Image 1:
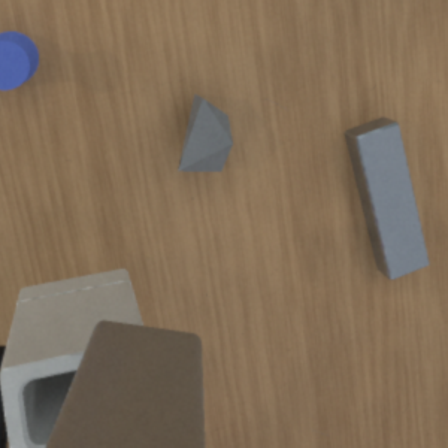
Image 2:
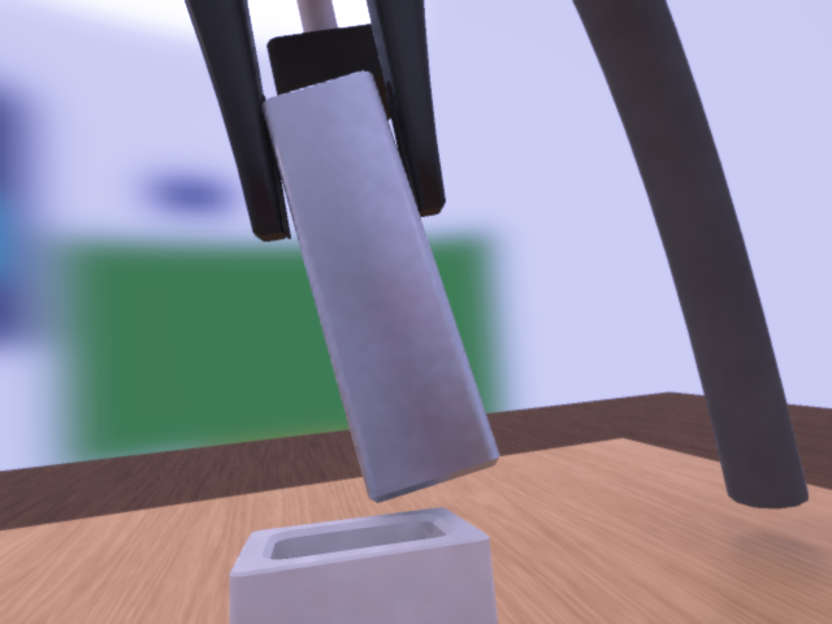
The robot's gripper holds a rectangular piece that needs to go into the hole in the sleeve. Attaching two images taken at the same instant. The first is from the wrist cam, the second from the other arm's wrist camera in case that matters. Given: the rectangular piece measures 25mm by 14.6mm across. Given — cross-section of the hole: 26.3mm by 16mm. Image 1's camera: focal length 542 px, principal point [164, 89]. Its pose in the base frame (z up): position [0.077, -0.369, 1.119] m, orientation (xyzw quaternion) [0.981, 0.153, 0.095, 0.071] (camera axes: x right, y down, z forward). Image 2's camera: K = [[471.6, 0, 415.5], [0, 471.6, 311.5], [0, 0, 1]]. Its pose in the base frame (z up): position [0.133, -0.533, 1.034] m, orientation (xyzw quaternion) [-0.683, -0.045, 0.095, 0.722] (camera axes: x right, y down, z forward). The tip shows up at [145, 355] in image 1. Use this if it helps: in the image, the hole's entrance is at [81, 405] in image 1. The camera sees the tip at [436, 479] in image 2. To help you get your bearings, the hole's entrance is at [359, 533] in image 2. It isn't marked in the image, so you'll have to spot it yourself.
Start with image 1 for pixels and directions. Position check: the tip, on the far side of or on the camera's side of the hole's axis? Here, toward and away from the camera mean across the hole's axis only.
Camera's side

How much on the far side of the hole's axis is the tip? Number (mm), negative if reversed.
-11.2

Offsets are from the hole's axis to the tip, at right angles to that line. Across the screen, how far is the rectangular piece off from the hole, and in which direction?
16.1 mm to the right

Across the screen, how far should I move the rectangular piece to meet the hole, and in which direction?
16.1 mm to the left

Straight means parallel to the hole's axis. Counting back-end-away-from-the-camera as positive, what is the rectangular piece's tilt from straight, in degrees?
-2 degrees

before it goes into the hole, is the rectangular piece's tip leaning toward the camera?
no

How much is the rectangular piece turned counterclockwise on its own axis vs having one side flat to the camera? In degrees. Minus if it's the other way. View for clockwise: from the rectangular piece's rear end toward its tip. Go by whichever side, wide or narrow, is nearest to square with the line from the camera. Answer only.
+3

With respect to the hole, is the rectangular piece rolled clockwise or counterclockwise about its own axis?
Clockwise

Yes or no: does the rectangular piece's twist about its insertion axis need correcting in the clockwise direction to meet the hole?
No

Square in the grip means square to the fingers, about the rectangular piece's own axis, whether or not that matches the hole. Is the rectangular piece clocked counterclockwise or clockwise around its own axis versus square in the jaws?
Clockwise
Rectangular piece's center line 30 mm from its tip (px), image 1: [130, 440]
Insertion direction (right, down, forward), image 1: [-0.17, -0.02, 0.99]
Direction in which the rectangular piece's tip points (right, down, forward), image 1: [0.05, -0.01, 1.00]
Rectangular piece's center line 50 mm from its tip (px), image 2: [364, 241]
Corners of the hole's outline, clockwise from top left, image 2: [275, 533], [427, 513], [453, 533], [267, 559]
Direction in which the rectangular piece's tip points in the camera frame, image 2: [0.30, 0.93, -0.20]
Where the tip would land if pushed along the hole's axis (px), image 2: [438, 508]
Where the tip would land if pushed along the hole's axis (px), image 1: [142, 344]

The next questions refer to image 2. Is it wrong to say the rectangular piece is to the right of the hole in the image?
No

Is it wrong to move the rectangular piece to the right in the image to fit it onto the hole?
Yes
